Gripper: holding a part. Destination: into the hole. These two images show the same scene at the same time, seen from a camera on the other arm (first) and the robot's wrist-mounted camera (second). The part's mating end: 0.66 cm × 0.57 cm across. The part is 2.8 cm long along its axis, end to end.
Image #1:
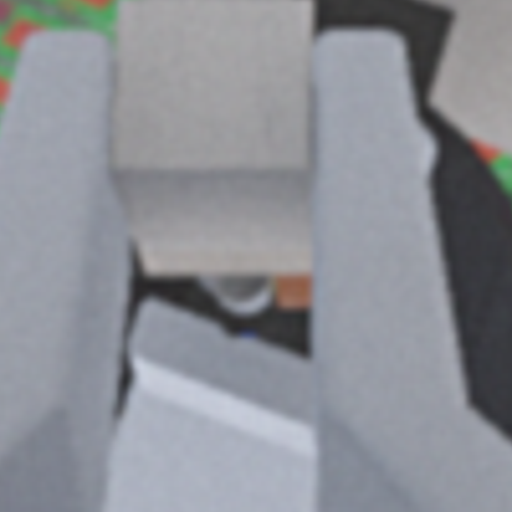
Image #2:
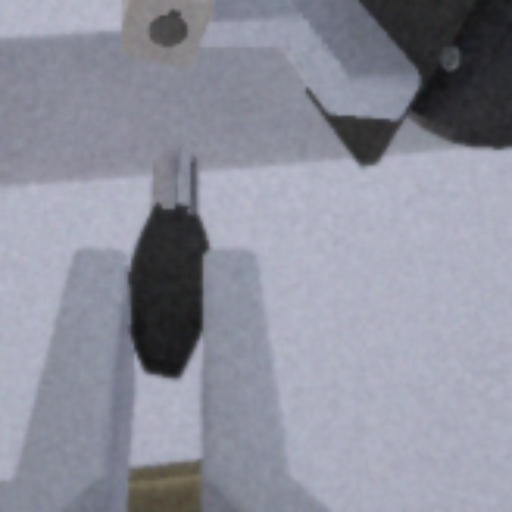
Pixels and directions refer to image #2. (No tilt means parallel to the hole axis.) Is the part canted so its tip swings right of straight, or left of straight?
Right
